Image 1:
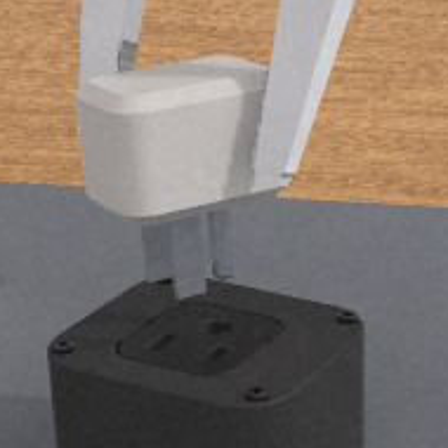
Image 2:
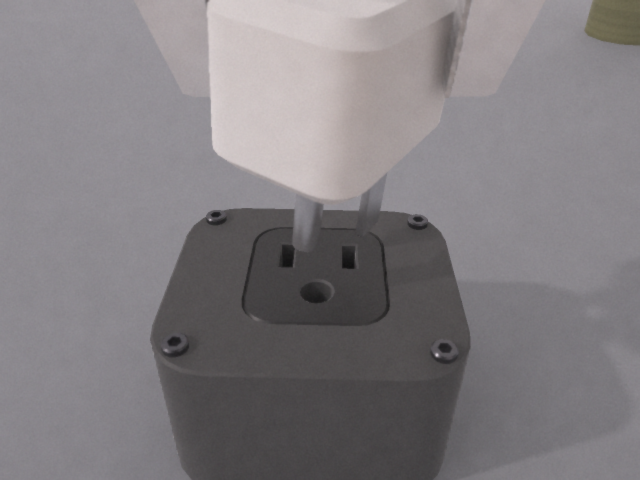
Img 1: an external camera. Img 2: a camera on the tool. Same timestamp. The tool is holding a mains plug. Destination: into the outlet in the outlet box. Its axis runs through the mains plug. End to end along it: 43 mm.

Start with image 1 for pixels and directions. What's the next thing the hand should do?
Tilt the mains plug's top 3° to the right and 4° nearer to the camera, pivoting on its tip. Twist it 30° anticlockwise, as seen from its top. Shift the mains plug 2.1 mm nearer to the camera. Then push it straight in.
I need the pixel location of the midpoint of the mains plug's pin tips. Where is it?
[199, 282]
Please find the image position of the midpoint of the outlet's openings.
[201, 337]
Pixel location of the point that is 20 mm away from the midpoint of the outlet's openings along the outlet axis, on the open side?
[197, 247]
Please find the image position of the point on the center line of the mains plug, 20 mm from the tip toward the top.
[189, 187]
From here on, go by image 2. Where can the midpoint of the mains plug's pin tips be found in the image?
[323, 229]
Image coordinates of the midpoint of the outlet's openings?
[317, 270]
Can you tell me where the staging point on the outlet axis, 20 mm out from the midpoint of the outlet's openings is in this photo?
[317, 183]
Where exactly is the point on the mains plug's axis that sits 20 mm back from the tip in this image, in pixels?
[334, 130]
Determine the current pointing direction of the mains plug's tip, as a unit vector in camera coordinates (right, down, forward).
[-0.09, 0.79, 0.61]
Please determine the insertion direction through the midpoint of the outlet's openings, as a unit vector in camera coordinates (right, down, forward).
[-0.01, 0.81, 0.58]
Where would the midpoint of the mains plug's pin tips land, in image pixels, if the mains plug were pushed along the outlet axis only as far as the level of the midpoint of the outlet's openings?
[322, 277]
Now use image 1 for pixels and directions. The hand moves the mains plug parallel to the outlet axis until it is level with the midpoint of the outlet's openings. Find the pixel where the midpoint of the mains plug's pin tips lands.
[201, 332]
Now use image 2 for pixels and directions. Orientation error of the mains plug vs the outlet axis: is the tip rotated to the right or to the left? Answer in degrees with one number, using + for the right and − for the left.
-5
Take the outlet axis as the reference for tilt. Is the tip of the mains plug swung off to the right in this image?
No.
